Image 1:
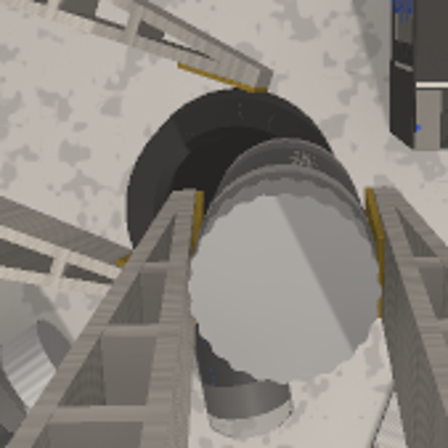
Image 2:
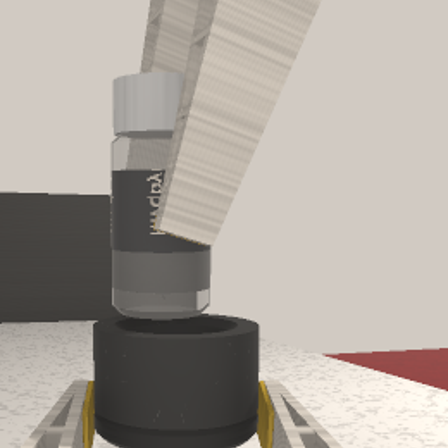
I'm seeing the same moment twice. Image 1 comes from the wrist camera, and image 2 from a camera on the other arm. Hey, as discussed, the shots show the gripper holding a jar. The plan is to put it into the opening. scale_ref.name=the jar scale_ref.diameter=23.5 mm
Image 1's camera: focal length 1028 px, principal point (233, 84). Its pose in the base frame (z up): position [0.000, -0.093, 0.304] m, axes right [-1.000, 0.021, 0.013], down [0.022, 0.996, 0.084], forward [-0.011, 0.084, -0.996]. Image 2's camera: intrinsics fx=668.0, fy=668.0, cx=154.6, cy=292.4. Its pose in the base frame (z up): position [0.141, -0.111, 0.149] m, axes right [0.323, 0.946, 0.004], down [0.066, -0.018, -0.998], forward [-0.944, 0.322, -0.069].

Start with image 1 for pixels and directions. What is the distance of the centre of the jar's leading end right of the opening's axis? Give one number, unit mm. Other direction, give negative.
+8.5
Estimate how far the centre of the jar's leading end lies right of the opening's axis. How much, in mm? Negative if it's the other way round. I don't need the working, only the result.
+8.5
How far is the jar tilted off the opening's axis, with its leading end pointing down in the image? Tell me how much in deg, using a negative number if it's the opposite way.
+1
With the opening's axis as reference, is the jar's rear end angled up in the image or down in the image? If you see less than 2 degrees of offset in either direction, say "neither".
neither
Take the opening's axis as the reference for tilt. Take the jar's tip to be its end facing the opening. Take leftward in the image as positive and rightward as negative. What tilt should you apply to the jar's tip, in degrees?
2°
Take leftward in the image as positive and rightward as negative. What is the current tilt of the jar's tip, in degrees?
-2°
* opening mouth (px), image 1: (236, 209)
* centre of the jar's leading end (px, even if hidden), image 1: (287, 206)
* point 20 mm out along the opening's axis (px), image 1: (234, 234)
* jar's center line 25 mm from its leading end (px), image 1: (286, 237)
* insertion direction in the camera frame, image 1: [0.02, -0.07, 1.00]
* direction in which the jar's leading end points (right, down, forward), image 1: [0.06, -0.06, 1.00]
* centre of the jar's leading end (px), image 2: (161, 312)
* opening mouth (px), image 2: (175, 324)
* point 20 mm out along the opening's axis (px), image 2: (176, 236)
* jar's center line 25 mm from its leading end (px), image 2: (161, 207)
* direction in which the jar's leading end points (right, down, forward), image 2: [0.00, 0.99, 0.14]
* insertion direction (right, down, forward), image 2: [0.00, 0.99, 0.11]
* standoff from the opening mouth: 1.7 mm
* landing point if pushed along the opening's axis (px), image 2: (161, 319)
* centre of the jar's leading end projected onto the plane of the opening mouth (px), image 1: (286, 204)
